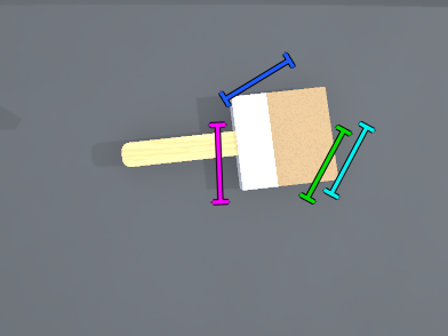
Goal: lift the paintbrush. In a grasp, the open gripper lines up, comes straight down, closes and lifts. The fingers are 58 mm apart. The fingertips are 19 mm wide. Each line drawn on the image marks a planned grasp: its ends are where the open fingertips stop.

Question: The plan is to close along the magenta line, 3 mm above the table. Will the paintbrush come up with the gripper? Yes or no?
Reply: Yes
